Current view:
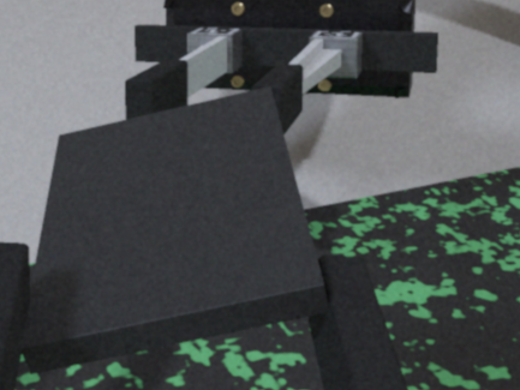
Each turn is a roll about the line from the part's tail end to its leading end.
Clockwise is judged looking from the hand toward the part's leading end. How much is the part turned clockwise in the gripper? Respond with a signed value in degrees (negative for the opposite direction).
-17.5
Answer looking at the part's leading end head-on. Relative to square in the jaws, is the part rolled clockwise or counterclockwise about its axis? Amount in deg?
Clockwise, 17.5°
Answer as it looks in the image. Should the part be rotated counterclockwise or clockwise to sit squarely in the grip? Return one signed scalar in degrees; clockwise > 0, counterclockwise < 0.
17.5
